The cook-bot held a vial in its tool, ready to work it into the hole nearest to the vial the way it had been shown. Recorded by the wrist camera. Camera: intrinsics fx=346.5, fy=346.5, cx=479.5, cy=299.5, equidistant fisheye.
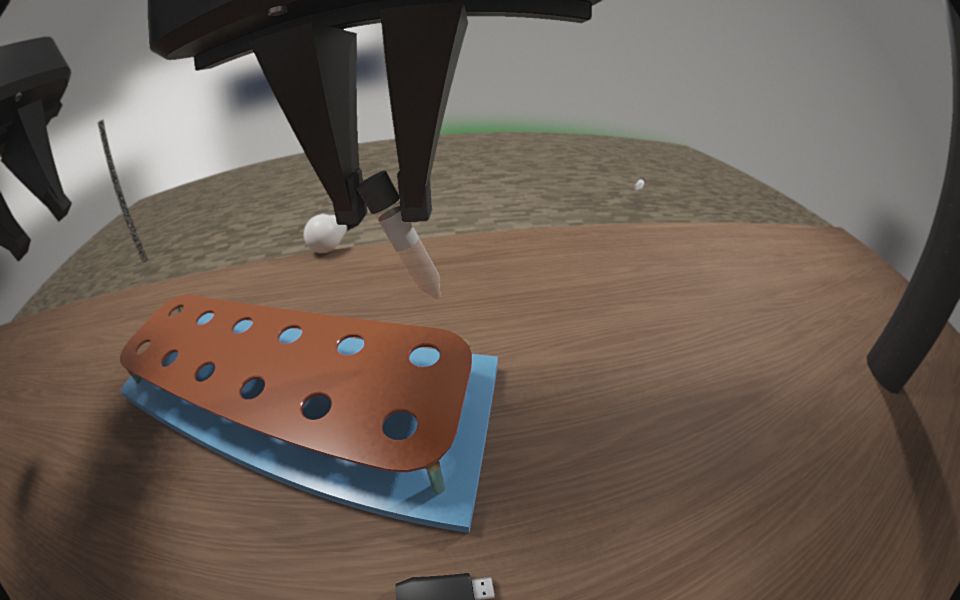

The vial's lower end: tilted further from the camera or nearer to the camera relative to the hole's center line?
Nearer
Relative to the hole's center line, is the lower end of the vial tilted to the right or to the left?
Right
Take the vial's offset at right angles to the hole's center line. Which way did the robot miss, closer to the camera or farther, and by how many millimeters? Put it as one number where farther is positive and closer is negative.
+6.7 mm
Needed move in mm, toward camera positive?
6.7 mm
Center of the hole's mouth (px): (424, 354)
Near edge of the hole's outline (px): (425, 365)
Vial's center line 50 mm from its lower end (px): (373, 182)
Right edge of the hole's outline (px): (439, 352)
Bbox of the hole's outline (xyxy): [409, 343, 439, 365]
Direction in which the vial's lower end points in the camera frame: [0.37, 0.74, 0.56]
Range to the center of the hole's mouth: 14.4 cm
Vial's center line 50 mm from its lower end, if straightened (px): (428, 169)
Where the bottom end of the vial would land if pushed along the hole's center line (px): (441, 340)
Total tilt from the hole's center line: 22°
